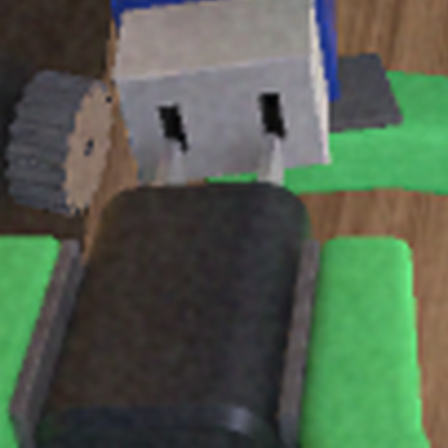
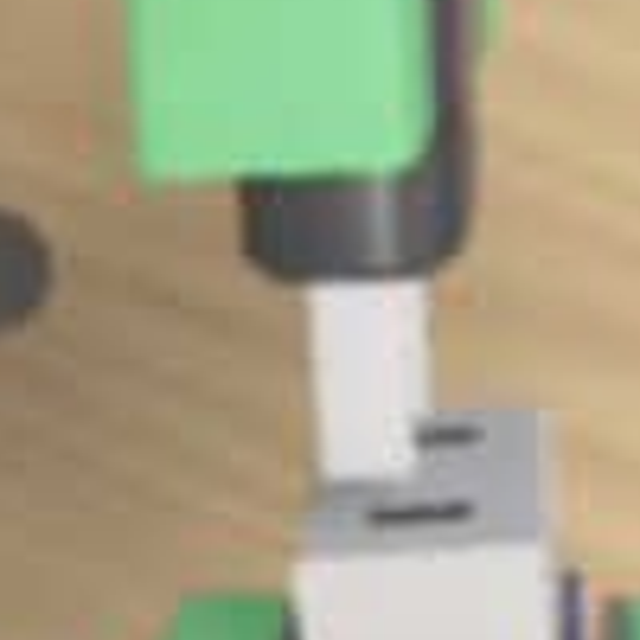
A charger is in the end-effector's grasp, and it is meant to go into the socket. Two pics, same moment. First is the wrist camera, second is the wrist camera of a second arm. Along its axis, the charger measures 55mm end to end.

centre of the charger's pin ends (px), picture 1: (225, 154)
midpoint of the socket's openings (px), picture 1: (222, 123)
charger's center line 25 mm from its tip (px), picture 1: (197, 281)
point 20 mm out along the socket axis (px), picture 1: (217, 224)
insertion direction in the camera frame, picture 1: [-0.08, -0.63, 0.77]
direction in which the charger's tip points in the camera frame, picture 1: [0.02, -0.61, 0.80]
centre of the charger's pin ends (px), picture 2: (379, 447)
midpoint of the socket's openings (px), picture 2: (425, 475)
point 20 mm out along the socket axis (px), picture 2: (396, 215)
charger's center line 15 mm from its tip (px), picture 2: (366, 247)
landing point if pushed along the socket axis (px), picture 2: (383, 477)
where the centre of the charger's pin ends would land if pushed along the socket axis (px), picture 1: (226, 143)
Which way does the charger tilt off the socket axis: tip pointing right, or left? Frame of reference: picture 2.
left
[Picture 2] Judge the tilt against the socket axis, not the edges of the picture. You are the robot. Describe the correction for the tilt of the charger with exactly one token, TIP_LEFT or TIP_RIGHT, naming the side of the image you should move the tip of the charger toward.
TIP_RIGHT
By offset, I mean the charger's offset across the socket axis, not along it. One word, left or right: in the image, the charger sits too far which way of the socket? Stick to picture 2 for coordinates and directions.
left
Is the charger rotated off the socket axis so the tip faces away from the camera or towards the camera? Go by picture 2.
towards
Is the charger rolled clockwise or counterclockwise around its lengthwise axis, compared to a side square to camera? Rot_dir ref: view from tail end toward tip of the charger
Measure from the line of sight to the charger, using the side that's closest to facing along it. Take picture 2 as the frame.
clockwise
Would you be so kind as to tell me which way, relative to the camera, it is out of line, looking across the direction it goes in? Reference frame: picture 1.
Away from the camera
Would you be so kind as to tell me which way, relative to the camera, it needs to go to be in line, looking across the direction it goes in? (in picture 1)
Toward the camera
